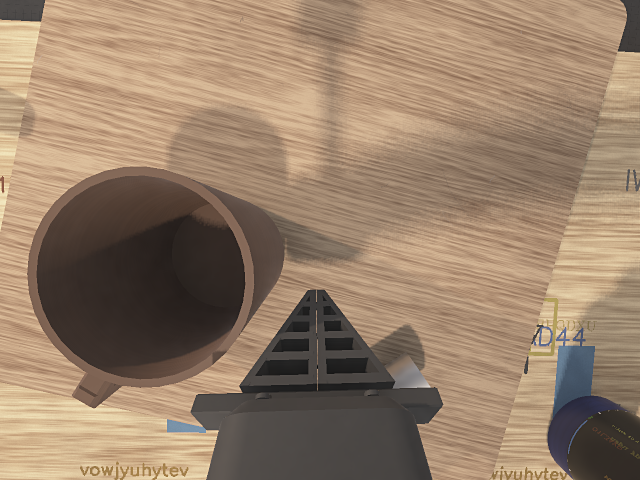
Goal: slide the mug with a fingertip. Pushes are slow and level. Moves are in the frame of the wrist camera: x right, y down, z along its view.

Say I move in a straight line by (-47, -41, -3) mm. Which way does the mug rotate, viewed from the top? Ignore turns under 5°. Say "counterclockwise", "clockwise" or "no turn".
counterclockwise

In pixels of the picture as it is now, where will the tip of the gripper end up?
(228, 220)
